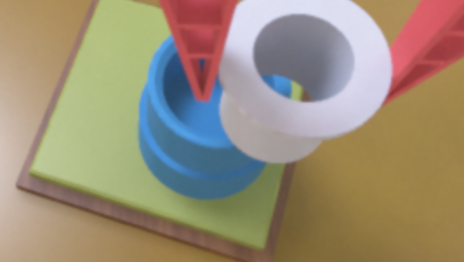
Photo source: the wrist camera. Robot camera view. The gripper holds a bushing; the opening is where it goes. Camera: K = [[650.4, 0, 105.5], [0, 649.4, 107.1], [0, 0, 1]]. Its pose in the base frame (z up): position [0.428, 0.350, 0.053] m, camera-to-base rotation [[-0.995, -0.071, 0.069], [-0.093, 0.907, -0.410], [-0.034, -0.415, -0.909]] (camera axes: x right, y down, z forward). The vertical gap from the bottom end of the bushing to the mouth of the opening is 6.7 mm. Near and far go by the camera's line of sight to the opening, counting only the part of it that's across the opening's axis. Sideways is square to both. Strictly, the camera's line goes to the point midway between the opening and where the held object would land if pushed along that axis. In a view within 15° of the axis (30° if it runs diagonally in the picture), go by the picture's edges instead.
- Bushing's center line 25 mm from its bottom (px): (299,64)
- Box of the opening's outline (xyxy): [162, 32, 276, 133]
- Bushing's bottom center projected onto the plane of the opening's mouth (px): (268,123)
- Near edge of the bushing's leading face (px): (257,159)
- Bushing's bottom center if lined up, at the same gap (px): (222,69)
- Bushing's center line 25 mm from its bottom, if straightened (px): (297,63)
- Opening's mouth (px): (219,81)
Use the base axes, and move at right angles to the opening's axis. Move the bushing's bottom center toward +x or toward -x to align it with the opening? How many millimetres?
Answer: +x, 12 mm
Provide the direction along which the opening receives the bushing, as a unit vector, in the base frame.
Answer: [0.00, 0.00, -1.00]
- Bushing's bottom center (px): (273,112)
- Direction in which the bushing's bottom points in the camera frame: [0.02, 0.41, 0.91]
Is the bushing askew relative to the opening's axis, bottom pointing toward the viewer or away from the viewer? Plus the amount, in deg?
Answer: Away, 0.2°
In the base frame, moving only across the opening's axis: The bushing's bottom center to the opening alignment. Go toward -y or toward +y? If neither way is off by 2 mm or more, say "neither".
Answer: -y
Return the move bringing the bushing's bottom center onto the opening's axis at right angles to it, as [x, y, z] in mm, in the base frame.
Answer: [12.4, -11.0, 0.0]
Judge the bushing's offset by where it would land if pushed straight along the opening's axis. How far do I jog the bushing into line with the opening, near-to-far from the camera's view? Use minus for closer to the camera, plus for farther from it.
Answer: +7 mm
